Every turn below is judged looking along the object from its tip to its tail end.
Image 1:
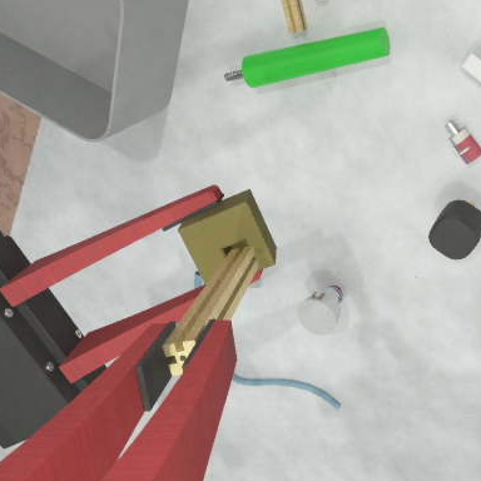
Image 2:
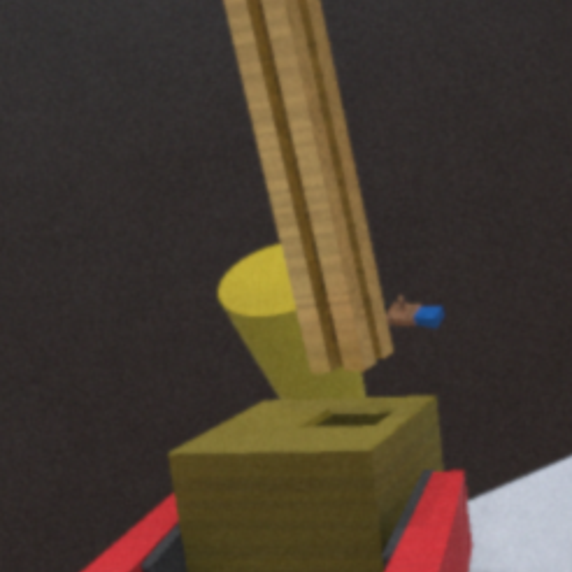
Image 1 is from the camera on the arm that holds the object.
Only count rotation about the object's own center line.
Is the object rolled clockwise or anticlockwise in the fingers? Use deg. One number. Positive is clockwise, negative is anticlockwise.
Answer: +7
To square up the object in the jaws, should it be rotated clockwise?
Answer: No
